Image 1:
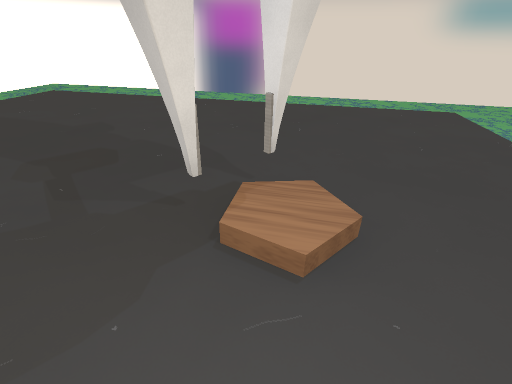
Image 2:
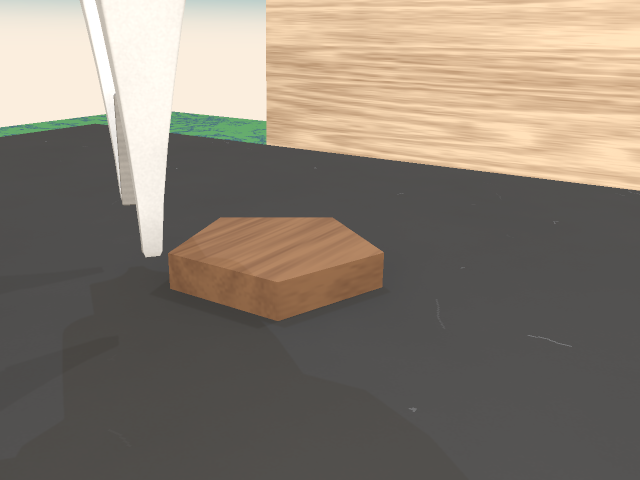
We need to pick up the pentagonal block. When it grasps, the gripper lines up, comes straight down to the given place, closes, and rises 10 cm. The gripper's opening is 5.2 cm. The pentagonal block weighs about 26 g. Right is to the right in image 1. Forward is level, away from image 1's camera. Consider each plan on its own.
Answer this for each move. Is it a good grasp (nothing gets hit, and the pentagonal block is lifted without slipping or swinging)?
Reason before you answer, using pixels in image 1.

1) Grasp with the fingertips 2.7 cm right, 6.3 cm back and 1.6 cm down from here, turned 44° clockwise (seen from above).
Open fingertips: (229, 247) and (343, 252)
Their height above the table: 0.7 cm
Way in: clear.
The fingers overlap it by 0.6 cm from their tips.
They meet a corner or a slope.
That's too steep for friction to hold.
Answer: No

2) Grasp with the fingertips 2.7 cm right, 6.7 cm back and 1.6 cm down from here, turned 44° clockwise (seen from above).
Open fingertips: (228, 254) and (346, 259)
Their height above the table: 0.6 cm
Way in: clear.
The fingers overlap it by 0.6 cm from their tips.
They only catch its edge, so the first finger pushes it aside.
Answer: No
